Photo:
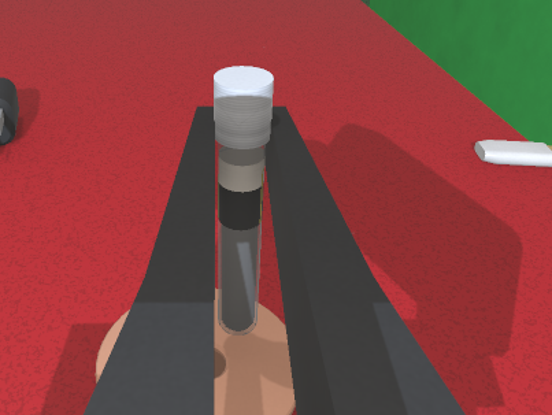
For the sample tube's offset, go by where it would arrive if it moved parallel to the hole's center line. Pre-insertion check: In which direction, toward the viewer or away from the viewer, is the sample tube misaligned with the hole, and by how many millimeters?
Away from the viewer, 5.1 mm
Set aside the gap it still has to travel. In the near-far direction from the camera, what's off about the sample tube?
It's too far from the camera.
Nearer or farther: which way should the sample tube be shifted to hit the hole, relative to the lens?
Nearer
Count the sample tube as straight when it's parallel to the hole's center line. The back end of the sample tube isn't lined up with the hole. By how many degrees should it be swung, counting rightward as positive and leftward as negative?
+2°
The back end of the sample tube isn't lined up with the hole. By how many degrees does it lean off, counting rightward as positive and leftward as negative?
-2°
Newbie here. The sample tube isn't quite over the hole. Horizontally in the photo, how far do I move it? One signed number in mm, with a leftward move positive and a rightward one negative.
+7.3 mm
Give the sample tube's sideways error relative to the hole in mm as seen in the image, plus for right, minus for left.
+7.3 mm
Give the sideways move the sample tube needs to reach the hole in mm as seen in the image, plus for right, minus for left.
-7.3 mm
